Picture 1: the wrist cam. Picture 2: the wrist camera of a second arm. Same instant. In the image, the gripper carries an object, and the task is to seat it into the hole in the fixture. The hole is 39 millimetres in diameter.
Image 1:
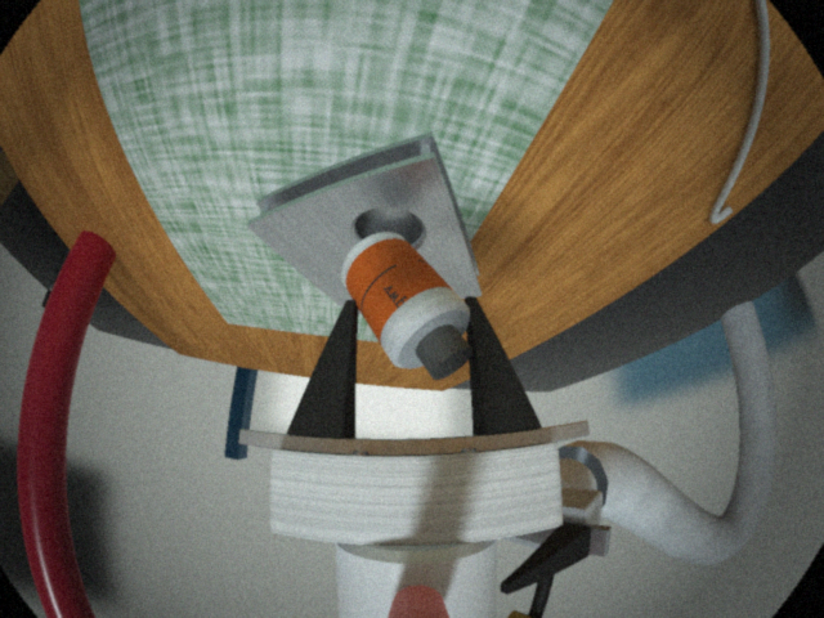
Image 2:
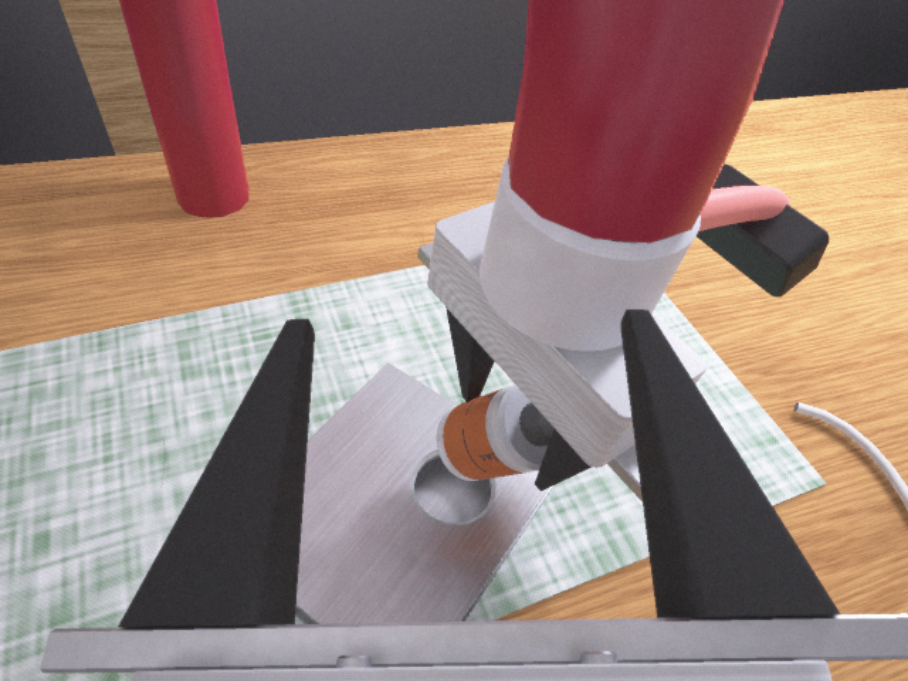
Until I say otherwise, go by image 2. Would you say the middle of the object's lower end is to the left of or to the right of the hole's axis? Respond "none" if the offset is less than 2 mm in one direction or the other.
right

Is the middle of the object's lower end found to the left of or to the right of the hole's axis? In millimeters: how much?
3.0 mm right

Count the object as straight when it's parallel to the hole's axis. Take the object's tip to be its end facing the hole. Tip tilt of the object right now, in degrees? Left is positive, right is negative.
+30.1°

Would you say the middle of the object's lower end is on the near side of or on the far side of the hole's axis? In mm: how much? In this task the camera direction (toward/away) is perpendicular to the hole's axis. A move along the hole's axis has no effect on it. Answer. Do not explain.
9.4 mm to the far side

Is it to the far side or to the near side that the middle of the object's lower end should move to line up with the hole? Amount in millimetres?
9.4 mm to the near side

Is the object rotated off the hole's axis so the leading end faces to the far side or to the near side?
far side

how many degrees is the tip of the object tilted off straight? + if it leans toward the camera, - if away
-16.2°
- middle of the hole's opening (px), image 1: (388, 234)
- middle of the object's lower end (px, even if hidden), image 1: (374, 262)
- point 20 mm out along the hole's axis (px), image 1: (386, 262)
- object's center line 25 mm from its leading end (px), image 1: (400, 295)
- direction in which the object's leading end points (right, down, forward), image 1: [-0.50, -0.67, 0.55]
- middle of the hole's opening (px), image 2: (453, 484)
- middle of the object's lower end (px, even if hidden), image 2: (467, 442)
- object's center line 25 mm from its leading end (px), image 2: (498, 434)
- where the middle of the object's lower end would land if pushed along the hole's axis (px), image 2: (462, 469)
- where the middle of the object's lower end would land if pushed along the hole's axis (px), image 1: (378, 223)
